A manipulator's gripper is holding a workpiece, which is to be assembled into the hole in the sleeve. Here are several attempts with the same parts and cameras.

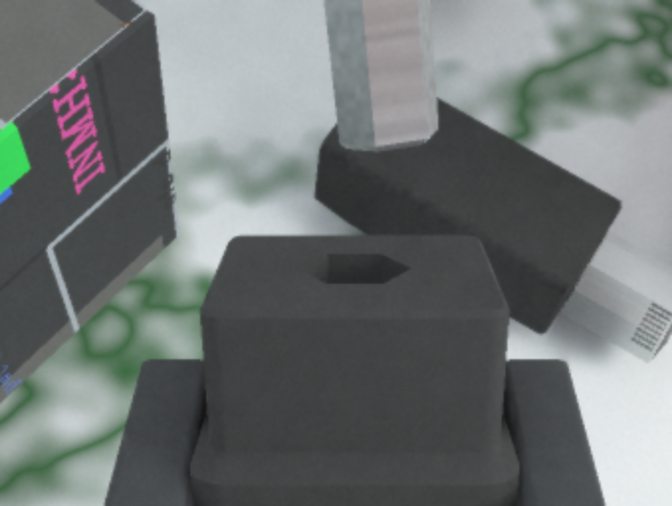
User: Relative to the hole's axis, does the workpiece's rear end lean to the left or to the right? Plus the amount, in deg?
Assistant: 6.1° left
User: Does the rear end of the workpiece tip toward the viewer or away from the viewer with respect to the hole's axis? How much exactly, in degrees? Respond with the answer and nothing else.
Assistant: 0.2° toward
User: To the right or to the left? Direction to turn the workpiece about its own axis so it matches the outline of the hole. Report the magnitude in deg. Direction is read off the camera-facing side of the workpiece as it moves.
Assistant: 13.3° left
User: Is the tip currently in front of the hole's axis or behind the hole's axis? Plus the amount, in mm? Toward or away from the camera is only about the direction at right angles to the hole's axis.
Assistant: 4.8 mm behind
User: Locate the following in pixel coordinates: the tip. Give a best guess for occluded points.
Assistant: (389, 142)
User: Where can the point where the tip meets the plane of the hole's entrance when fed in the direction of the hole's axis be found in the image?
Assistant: (388, 250)
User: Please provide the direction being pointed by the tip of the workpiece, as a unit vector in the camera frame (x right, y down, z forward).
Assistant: [0.11, 0.87, 0.48]

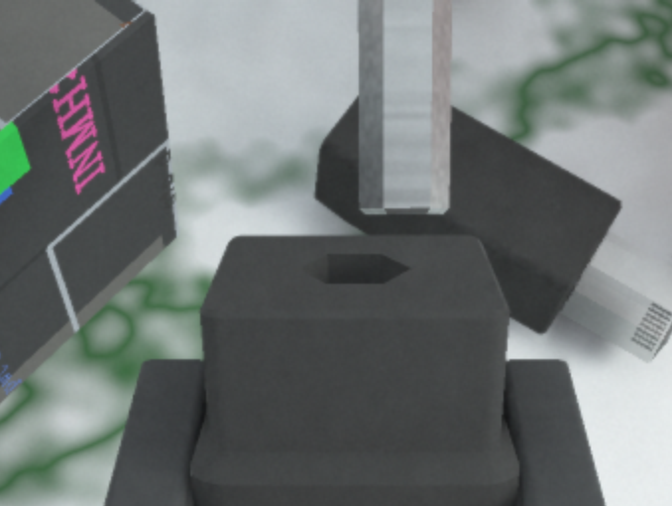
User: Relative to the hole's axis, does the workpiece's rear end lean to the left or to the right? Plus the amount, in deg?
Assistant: 0.8° left
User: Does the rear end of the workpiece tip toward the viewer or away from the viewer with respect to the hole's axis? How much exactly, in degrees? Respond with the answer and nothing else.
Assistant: 14.2° away
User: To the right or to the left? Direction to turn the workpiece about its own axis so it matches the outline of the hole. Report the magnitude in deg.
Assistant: 1.3° left
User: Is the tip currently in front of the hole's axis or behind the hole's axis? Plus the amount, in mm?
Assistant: 12.7 mm behind
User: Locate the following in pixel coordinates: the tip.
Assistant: (404, 214)
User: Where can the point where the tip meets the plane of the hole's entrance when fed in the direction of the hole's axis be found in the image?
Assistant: (404, 224)
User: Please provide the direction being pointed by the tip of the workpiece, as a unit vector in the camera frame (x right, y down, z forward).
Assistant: [0.01, 0.97, 0.25]

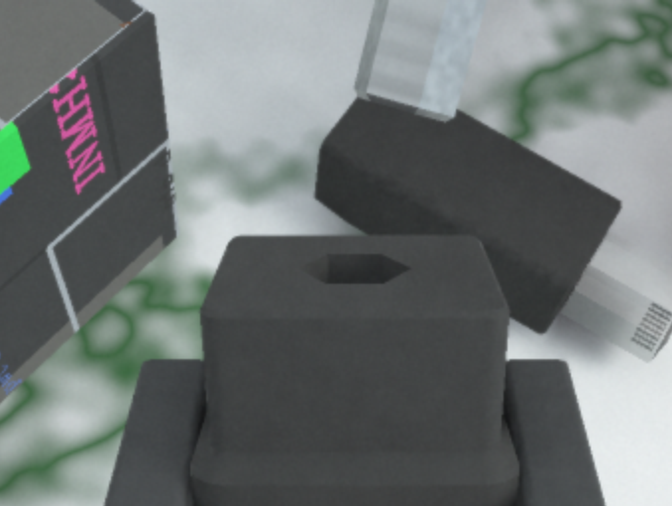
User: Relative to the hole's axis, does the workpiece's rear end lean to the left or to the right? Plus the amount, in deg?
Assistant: 14.5° right
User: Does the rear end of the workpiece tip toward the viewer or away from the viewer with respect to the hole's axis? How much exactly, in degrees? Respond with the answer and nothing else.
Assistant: 7.1° away
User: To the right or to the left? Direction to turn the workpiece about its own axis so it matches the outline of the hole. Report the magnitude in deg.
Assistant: 17.2° right
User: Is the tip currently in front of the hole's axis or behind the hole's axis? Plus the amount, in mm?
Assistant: 2.7 mm behind
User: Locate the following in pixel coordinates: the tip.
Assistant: (401, 109)
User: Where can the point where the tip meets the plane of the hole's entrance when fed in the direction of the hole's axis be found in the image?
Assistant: (398, 257)
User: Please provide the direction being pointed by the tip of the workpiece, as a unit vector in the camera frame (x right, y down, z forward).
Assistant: [-0.25, 0.90, 0.36]

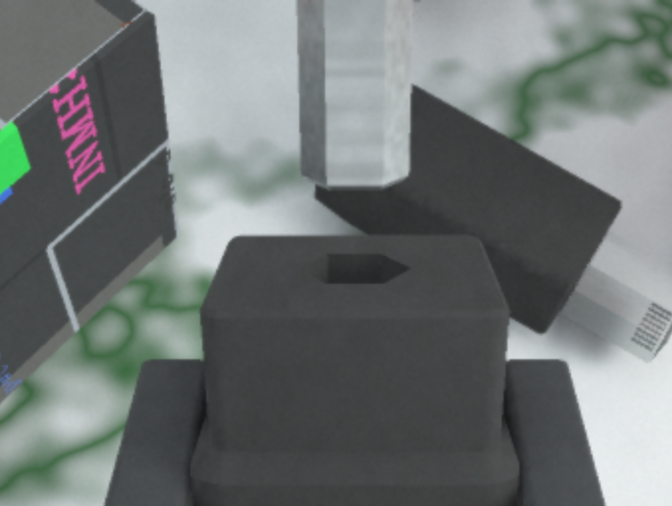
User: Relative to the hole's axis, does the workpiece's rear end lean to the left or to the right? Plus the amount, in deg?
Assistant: 0.0°
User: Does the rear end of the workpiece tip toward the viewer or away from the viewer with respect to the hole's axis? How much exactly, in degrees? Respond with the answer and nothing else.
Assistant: 0.0°
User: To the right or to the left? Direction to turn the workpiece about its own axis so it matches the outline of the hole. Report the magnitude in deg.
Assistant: 0.0°
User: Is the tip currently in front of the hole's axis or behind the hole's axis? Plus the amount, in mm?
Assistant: 0.0 mm
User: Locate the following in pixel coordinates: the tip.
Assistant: (354, 181)
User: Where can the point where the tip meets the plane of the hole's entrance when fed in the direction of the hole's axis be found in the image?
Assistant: (354, 268)
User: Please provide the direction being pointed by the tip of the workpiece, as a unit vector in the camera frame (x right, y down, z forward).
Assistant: [0.00, 0.88, 0.48]

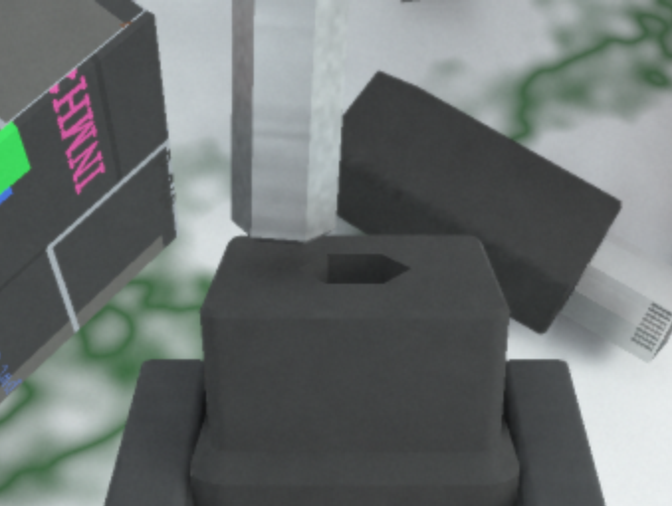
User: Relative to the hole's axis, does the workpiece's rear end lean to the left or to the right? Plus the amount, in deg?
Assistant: 3.8° right
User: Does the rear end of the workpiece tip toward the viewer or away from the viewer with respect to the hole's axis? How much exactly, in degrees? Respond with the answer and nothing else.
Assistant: 3.6° toward
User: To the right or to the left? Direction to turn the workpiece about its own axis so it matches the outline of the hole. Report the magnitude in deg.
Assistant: 2.4° right
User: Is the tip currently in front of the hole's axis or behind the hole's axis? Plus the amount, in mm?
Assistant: 0.7 mm behind
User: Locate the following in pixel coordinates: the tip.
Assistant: (283, 230)
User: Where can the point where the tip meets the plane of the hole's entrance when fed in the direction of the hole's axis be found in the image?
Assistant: (284, 266)
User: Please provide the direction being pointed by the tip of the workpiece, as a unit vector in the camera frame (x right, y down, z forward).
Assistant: [-0.07, 0.85, 0.53]

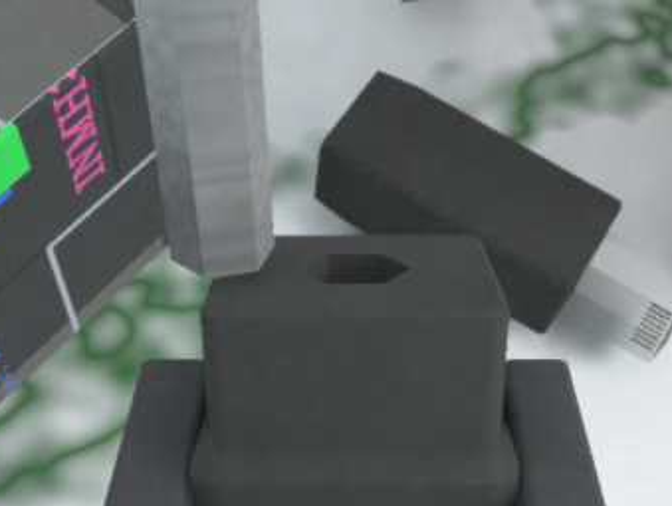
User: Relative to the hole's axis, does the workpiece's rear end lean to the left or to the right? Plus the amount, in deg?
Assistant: 1.3° left
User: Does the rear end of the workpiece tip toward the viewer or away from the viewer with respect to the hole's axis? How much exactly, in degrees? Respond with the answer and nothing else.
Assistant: 13.1° toward
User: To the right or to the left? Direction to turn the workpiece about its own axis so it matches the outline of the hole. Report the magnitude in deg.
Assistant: 15.6° left
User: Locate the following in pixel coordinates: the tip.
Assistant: (223, 258)
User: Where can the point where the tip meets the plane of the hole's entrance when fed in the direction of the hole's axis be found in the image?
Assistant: (224, 269)
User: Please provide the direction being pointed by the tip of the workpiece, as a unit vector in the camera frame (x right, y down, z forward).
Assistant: [0.01, 0.75, 0.66]
